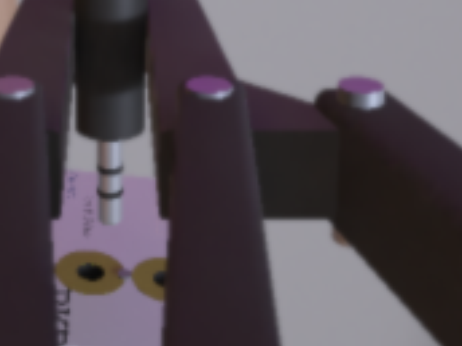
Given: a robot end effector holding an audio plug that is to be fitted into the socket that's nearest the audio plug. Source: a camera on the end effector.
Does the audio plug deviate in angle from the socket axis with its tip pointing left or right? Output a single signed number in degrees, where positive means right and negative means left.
7
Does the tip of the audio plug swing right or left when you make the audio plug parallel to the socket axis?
Left
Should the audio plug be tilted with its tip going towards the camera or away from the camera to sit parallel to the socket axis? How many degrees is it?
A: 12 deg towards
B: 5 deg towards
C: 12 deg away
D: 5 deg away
D
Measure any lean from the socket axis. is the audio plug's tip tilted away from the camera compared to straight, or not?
no
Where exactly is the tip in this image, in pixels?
(110, 221)
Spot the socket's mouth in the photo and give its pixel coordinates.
(90, 272)
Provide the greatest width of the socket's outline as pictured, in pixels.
29
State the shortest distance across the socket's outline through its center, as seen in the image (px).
18
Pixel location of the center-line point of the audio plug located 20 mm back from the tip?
(110, 85)
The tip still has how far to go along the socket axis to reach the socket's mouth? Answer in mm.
8.6 mm
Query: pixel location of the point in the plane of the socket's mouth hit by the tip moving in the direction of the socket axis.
(103, 273)
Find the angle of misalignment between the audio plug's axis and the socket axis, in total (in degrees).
8
